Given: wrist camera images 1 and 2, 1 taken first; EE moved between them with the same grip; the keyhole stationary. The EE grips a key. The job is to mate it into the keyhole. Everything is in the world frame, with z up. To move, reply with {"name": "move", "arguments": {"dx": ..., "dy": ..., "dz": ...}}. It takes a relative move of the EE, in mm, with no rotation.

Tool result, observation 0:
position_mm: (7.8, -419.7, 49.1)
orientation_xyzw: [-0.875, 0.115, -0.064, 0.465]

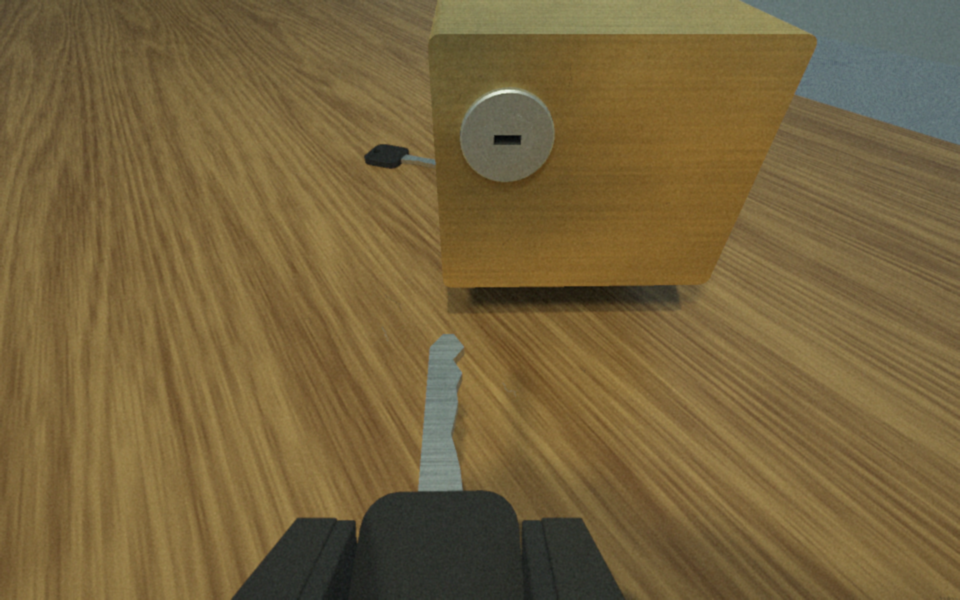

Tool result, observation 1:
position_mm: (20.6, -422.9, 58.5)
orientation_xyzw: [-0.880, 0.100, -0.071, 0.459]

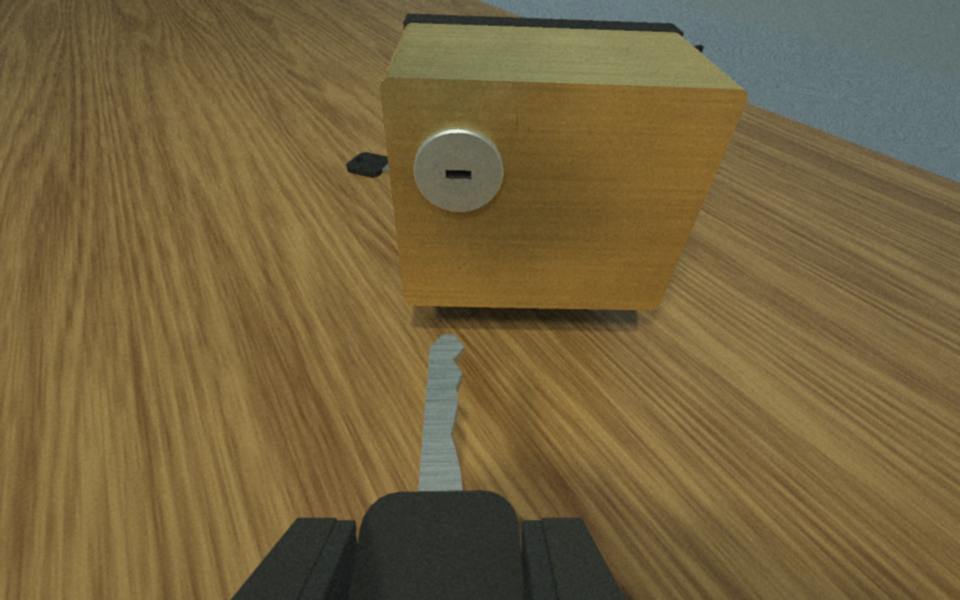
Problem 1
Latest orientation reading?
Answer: [-0.880, 0.100, -0.071, 0.459]
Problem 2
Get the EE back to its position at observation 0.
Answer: {"name": "move", "arguments": {"dx": -12.8, "dy": 3.2, "dz": -9.4}}
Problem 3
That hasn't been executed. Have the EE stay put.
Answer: {"name": "move", "arguments": {"dx": 0.0, "dy": 0.0, "dz": 0.0}}
